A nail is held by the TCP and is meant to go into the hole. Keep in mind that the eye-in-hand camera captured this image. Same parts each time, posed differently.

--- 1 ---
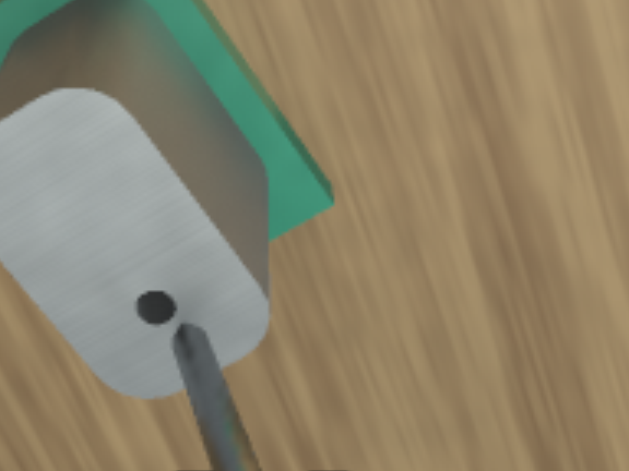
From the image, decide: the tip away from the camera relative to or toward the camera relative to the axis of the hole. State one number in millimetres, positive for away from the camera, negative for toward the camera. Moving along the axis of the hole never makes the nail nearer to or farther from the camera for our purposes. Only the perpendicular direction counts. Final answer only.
1
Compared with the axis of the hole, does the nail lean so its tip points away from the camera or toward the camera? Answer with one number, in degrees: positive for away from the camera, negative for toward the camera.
15
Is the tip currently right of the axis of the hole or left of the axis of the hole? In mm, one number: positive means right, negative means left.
5
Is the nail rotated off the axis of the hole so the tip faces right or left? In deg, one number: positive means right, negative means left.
-8
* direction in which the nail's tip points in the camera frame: [-0.18, -0.22, 0.96]
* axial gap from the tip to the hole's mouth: 2 mm

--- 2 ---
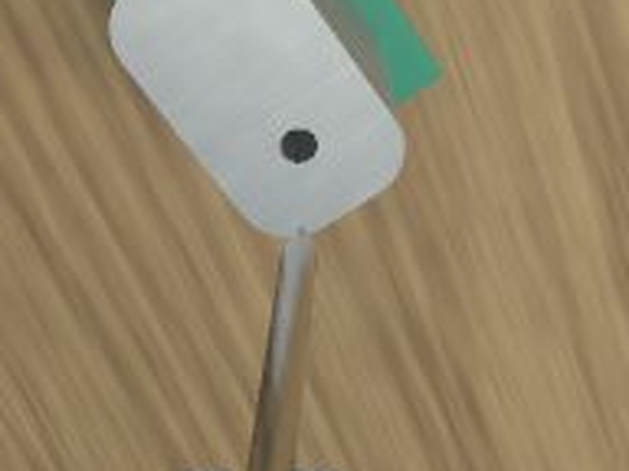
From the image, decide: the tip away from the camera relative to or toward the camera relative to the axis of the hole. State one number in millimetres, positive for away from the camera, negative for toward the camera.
3
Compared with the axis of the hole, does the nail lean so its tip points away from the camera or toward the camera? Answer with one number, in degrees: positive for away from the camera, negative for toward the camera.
-4
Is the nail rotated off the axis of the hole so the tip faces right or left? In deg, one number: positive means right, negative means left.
6
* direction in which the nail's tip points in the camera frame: [0.10, -0.49, 0.87]
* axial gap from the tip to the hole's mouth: 25 mm
